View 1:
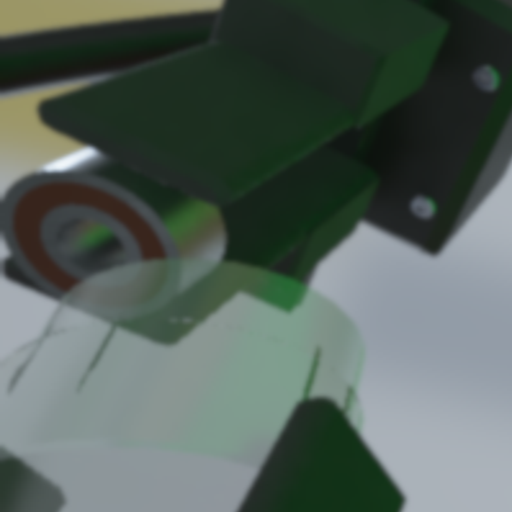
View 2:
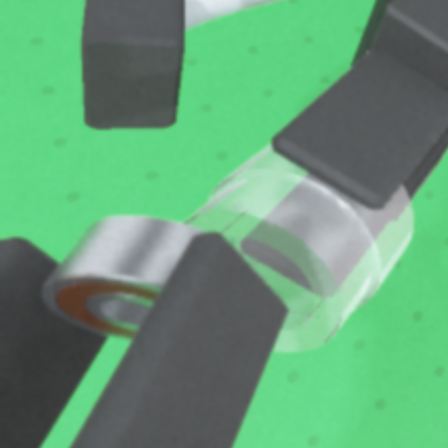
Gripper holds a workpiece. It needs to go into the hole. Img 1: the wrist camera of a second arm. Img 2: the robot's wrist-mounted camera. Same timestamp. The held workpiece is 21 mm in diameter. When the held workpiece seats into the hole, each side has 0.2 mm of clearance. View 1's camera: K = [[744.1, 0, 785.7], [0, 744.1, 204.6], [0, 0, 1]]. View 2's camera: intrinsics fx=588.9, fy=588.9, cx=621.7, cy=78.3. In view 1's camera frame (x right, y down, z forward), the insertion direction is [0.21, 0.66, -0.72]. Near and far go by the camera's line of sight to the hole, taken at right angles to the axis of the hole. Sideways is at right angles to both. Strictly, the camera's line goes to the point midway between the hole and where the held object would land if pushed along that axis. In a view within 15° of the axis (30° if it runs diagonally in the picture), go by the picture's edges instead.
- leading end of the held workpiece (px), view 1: (91, 247)
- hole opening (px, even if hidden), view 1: (220, 348)
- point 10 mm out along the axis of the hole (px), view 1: (245, 288)
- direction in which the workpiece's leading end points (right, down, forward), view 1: [0.01, 0.43, -0.90]
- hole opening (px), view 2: (255, 285)
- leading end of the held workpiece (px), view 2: (169, 256)
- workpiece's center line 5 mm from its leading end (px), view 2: (150, 289)
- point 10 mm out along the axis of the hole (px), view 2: (211, 331)
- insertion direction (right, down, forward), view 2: [0.13, -0.41, 0.90]
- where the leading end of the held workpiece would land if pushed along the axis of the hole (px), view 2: (229, 207)
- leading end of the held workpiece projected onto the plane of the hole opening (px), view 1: (43, 319)

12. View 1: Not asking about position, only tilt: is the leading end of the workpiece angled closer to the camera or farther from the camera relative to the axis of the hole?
closer

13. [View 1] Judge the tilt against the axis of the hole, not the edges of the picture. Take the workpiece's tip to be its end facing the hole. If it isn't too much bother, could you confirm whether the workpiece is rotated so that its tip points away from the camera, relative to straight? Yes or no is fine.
No

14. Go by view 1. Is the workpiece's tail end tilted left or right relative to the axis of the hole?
right

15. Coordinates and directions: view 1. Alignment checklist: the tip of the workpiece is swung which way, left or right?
left

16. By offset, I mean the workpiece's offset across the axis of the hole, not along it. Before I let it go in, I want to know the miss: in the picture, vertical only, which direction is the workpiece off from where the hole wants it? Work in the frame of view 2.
Up

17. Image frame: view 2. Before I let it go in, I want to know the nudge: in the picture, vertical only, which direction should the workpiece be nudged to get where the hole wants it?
Down
